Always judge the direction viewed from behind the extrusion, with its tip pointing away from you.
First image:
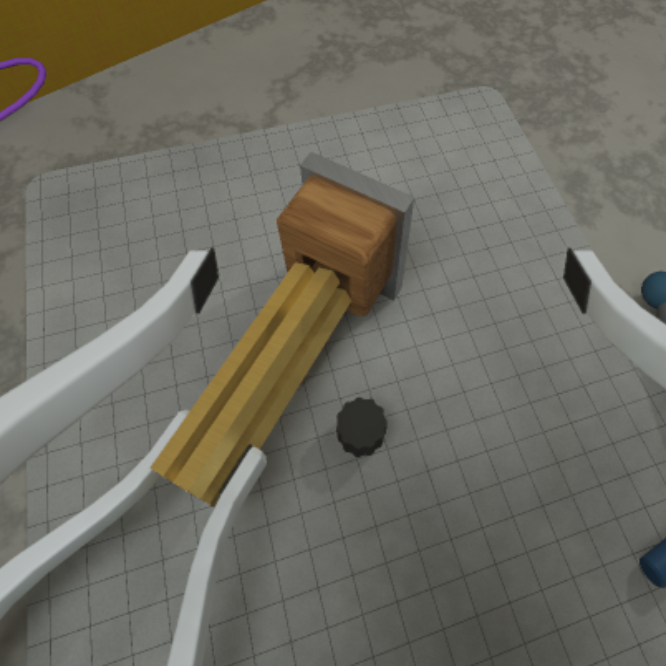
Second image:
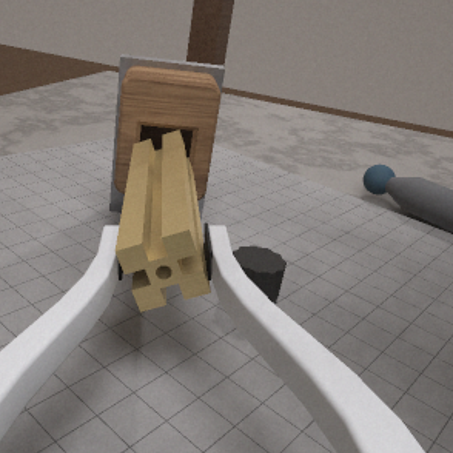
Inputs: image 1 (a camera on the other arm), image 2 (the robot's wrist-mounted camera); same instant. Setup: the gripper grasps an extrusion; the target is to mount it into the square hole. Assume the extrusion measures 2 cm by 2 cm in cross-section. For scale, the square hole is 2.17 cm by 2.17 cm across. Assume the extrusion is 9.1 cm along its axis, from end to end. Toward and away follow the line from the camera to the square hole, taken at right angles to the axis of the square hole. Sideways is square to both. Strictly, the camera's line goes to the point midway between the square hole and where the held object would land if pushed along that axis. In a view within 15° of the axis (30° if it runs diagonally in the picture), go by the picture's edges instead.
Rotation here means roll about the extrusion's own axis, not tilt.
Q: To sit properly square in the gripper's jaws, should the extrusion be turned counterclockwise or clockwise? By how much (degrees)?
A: 18° clockwise
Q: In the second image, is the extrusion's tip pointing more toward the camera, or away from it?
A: away
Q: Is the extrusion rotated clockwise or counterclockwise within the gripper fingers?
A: counterclockwise
